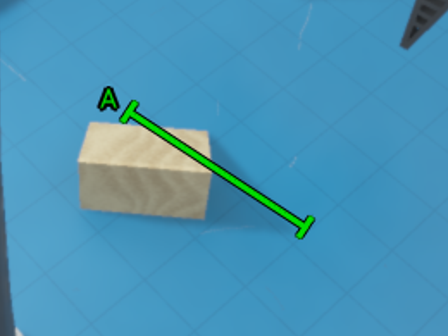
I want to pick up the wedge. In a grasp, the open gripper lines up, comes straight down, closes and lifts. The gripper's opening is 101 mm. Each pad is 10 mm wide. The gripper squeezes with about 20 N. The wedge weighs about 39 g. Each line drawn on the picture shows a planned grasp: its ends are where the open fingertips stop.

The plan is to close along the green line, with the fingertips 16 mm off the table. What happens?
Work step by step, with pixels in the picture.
Open fingertips: [129, 111] and [305, 227]
Way in: clear.
The fingers overlap it by 14 mm from their tips.
They meet a corner or a slope.
That's too steep for friction to hold.
Answer: It slips out of the fingers as they lift.
